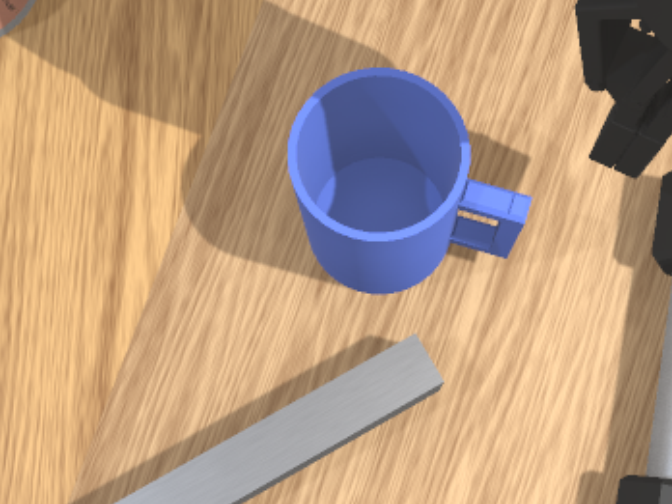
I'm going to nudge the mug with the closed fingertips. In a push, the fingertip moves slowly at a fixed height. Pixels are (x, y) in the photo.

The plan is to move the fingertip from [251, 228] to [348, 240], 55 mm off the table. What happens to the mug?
It slides, and turns counterclockwise by about 25° (seen from above).

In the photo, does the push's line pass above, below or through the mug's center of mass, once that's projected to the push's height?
Below it

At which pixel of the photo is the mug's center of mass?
[392, 200]

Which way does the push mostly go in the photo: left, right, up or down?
right
